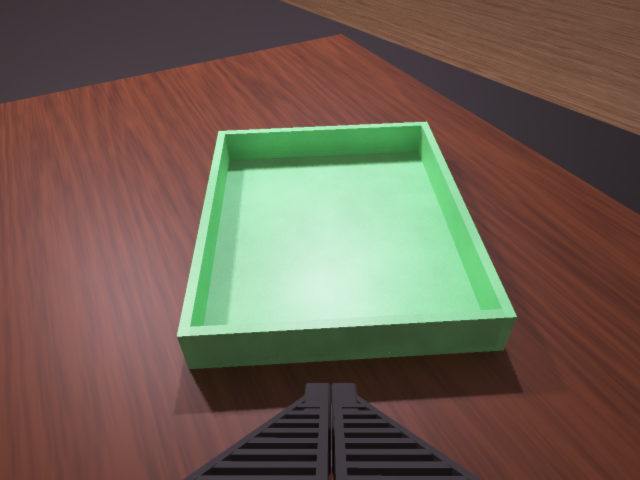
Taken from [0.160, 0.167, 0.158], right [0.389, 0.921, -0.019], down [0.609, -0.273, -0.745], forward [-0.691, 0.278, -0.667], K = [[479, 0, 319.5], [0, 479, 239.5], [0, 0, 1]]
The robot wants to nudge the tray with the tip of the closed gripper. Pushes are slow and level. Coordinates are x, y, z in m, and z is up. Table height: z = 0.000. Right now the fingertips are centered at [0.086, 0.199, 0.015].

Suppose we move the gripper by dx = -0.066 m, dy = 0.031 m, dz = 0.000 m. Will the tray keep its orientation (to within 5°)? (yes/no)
yes

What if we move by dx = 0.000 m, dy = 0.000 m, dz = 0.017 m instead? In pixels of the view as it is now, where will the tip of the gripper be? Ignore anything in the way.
[330, 373]

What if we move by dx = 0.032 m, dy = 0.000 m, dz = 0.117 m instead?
[440, 111]
